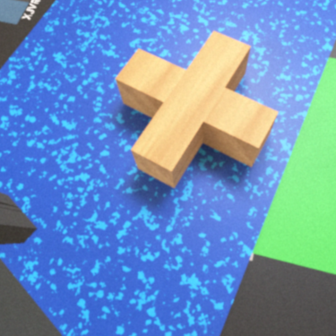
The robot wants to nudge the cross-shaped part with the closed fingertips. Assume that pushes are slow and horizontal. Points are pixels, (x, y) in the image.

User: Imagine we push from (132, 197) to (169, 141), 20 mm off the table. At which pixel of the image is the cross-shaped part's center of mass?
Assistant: (194, 107)

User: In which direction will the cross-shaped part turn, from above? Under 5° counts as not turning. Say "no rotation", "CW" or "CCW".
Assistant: no rotation
